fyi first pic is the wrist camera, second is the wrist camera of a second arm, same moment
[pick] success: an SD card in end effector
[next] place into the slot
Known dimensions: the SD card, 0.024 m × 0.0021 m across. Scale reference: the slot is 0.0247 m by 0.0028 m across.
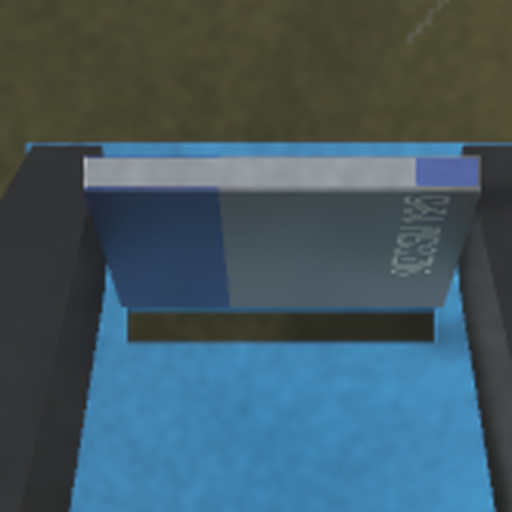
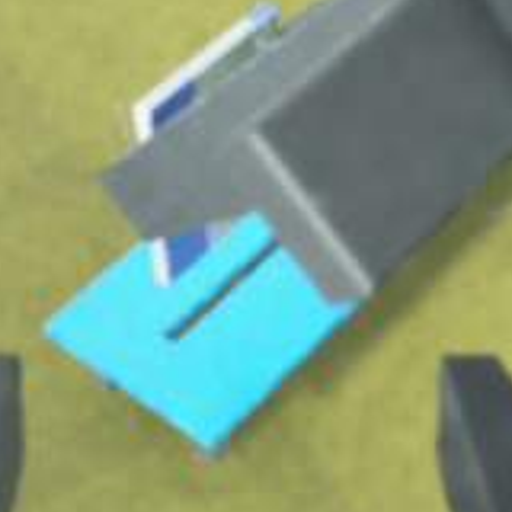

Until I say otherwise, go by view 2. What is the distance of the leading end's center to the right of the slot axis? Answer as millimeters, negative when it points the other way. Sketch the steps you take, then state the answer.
Leading end at (222, 232), slot at (226, 286)
Gap along the axis ≈ 11.1 mm
Pushed straight in, it lands at (226, 286)
Its miss has a component of 0.2 px left
Scale that way ≈ 7.12 px/mm
Offset = 0.2 / 7.12 = 0.0 mm
Final answer: 0.0
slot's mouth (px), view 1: (282, 325)
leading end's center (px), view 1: (282, 293)
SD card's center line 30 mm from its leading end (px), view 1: (282, 181)
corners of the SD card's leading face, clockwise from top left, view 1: (122, 279), (442, 279), (443, 307), (121, 307)
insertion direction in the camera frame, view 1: [0.00, 0.39, 0.92]
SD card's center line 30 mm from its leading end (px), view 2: (209, 67)
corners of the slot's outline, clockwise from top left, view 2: (159, 335), (274, 230), (289, 239), (175, 345)
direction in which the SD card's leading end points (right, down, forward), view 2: [0.05, 0.70, 0.72]
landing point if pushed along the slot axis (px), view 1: (282, 324)
